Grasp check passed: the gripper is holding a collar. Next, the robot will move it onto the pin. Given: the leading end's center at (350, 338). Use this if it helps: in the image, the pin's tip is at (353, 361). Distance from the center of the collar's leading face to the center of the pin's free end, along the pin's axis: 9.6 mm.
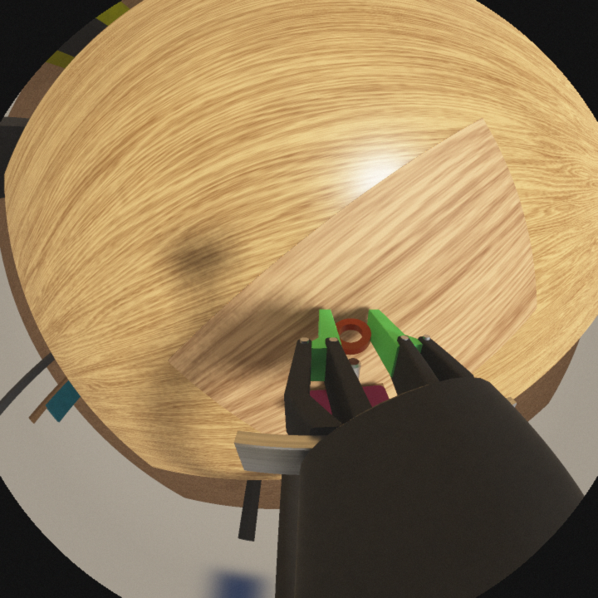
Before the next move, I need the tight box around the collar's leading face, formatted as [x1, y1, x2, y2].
[330, 324, 370, 355]
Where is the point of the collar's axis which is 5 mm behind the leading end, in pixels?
(350, 334)
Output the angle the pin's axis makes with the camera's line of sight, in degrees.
52°
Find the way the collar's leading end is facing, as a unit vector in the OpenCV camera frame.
[0.16, 0.77, 0.62]
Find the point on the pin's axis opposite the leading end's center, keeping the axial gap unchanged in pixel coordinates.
(354, 351)
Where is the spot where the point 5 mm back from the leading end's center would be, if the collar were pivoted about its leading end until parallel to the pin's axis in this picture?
(351, 333)
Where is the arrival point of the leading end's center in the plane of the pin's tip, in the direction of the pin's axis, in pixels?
(349, 348)
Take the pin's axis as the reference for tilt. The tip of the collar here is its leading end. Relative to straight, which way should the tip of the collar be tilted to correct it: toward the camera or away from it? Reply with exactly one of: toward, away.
toward
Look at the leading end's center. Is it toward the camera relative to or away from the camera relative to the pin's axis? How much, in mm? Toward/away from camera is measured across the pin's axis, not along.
away, 15.8 mm
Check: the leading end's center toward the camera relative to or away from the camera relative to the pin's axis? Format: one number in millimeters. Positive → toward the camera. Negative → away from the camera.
-15.8
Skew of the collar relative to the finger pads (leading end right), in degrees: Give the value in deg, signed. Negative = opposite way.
8
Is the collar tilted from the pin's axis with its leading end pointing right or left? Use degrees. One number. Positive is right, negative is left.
2
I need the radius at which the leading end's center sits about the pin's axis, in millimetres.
16.3 mm
